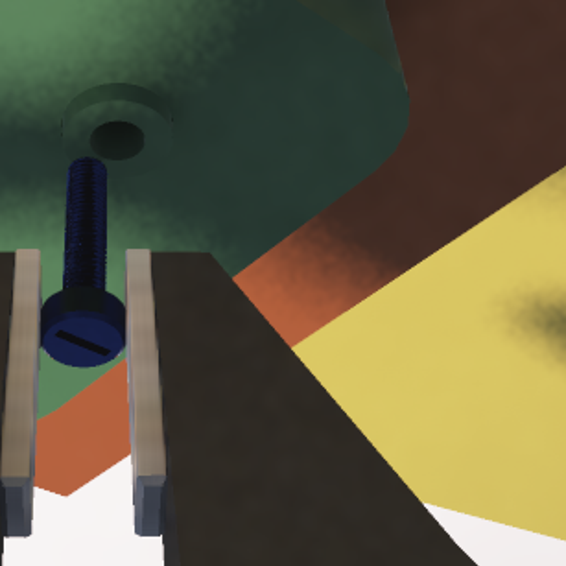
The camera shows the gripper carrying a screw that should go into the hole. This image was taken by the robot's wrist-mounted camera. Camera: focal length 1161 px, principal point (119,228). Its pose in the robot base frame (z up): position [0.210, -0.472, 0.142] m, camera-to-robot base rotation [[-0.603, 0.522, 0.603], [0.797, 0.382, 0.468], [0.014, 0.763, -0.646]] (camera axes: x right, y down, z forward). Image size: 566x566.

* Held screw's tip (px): (87,170)
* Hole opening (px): (117,141)
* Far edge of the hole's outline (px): (117,160)
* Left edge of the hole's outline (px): (89,141)
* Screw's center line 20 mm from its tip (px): (83,325)
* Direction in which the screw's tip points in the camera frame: [0.00, -0.71, 0.70]
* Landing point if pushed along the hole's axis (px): (87,155)
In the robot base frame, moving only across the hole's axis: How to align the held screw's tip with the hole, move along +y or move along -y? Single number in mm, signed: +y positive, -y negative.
1.2
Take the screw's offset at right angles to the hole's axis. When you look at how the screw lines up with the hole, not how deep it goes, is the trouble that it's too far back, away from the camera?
Yes
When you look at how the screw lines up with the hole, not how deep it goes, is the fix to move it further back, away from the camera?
No
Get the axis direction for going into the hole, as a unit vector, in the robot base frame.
[0.00, 0.00, -1.00]
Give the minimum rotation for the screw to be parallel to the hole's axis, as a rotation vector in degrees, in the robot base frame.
[-3, 3, 0]
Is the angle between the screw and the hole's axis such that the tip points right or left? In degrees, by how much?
Right, 0.7°
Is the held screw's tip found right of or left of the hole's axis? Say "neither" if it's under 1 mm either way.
Left
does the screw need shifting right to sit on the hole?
yes
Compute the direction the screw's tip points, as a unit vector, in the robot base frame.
[0.05, 0.06, -1.00]
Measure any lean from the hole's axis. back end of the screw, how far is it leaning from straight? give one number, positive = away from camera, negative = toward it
-4.5°
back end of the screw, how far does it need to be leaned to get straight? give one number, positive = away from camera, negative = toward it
+4.5°
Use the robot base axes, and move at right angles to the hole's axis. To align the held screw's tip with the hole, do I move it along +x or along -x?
-x
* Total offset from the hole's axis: 3.6 mm
